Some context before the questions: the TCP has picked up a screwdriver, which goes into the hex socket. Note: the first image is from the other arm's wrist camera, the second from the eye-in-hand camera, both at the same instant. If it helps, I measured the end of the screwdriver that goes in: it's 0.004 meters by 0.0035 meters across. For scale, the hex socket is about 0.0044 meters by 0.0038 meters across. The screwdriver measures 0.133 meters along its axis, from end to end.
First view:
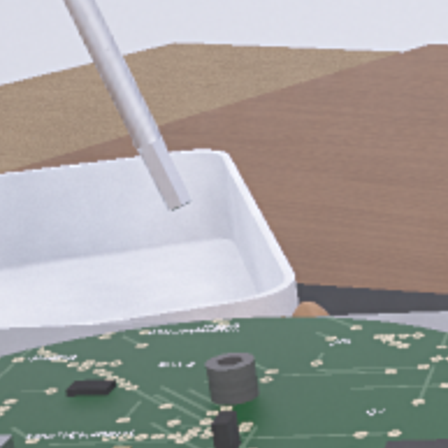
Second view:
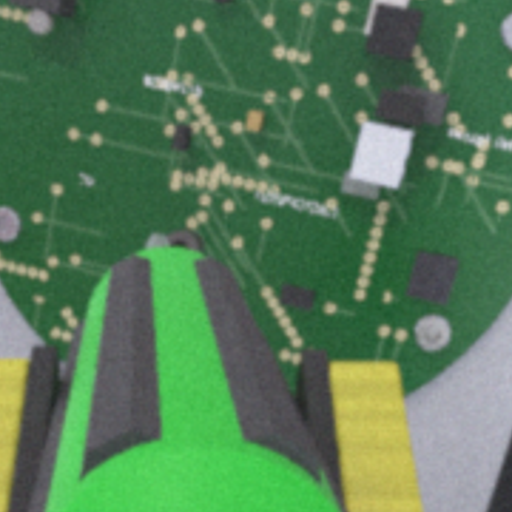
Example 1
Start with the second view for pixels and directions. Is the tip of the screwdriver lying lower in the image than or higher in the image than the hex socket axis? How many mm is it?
2.3 mm higher
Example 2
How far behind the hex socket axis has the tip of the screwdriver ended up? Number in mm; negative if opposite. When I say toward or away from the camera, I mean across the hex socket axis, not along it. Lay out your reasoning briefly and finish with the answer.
The second view: tip at (158, 243), hex socket at (179, 250)
The first view: tip at (180, 206), hex socket at (229, 361)
Let g be the gap along the axis, d the offset away from the second view's camera, and s the offset downward in the second view
s ≈ -2.3 mm
In the second view it looks 3.2 mm out along the axis: 0.28 g + 0.96 d + 0.02 s = 3.2
In the first view it looks 23.4 mm out along the axis: 0.94 g + 0.07 d + 0.33 s = 23.4
Solving: g = 26.0 mm, d = -4.2 mm
So: -4.2
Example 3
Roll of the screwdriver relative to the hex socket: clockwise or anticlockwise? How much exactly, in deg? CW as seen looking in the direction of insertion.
Unclear from this view: somewhere between 16 degrees clockwise and 16 degrees anticlockwise. I'd look again from closer, or from another side.
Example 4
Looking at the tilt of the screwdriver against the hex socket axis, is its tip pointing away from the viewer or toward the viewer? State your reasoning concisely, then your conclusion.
Tip at (158, 243)
50 mm back along its center line: (165, 304)
If it were straight, that would be at (49, 278)
The difference has a component of 93.9 px toward the viewer
At about 7.25 px/mm, that's 93.9 / 7.25 = 13.0 mm
Its back end leans asin(13.0 / 50) = 15° that way, so its tip points away from the viewer
So: away
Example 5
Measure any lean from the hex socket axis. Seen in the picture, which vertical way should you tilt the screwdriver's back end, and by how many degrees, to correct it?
Up, 9°
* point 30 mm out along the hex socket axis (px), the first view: (200, 171)
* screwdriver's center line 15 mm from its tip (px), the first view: (133, 110)
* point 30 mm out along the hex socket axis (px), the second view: (134, 266)
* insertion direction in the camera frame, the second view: [0.25, -0.28, 0.92]
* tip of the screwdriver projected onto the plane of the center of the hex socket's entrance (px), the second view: (195, 232)
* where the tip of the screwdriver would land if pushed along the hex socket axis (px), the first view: (207, 371)
